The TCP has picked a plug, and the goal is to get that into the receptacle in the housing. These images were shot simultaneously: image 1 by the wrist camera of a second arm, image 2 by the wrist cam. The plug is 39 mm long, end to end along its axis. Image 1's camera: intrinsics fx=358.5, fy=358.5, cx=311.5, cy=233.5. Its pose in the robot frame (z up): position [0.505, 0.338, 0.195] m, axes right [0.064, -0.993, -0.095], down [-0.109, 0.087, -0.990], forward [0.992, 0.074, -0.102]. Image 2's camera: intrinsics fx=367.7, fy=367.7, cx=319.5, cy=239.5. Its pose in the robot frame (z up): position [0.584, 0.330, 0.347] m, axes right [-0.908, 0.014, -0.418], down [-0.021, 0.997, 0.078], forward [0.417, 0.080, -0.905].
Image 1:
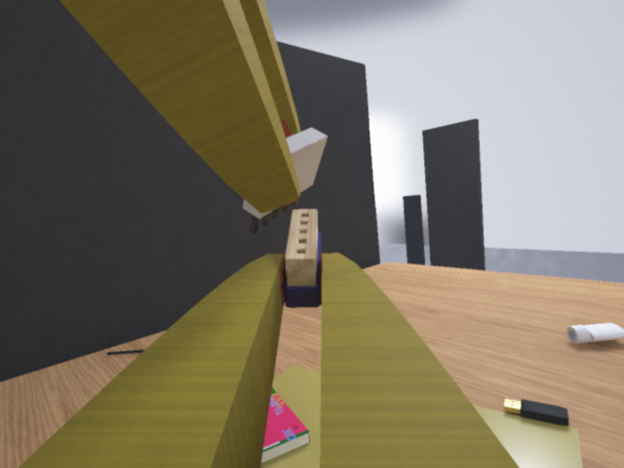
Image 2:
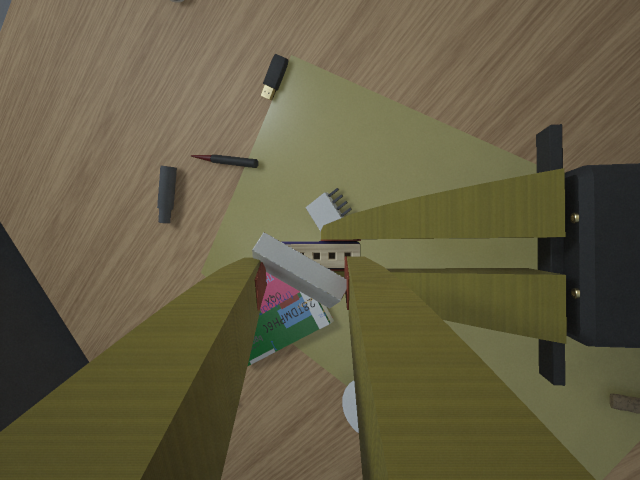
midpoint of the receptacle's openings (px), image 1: (302, 231)
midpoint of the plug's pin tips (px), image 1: (275, 217)
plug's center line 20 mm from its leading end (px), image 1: (284, 181)
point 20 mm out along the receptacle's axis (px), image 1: (300, 189)
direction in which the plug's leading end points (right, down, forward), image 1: [-0.25, 0.74, 0.63]
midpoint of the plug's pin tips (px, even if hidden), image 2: (294, 283)
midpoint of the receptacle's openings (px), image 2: (316, 256)
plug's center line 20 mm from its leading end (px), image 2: (297, 275)
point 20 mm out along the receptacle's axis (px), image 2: (315, 257)
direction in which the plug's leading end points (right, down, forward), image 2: [-0.15, 0.29, 0.94]
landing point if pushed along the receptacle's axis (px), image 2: (294, 282)
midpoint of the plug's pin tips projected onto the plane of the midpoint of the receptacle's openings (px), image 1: (275, 219)
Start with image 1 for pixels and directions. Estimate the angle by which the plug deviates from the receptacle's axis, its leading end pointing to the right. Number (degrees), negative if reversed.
-15
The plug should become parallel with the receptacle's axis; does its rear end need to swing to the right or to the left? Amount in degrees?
15° left
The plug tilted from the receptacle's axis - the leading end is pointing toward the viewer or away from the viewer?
away
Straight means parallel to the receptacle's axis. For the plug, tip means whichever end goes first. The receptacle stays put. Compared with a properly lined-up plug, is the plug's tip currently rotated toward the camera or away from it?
The tip is rotated 12° away from the camera.
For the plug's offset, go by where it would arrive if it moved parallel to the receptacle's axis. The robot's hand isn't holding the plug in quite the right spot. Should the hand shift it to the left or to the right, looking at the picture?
It should shift it to the right.
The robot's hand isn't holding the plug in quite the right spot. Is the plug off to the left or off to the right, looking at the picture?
It's off to the left.
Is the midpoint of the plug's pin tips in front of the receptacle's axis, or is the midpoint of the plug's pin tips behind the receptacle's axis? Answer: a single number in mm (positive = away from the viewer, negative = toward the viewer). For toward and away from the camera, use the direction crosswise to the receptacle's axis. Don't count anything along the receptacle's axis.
13
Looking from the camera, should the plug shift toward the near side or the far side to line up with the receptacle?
Near side
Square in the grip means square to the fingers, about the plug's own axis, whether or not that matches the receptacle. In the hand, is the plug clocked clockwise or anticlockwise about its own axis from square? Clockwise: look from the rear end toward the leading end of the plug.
clockwise
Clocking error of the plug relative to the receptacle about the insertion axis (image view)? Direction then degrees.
CW 30 deg
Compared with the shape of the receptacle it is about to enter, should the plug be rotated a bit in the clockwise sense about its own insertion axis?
No
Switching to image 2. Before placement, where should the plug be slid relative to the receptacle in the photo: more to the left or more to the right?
It should be slid more to the right.
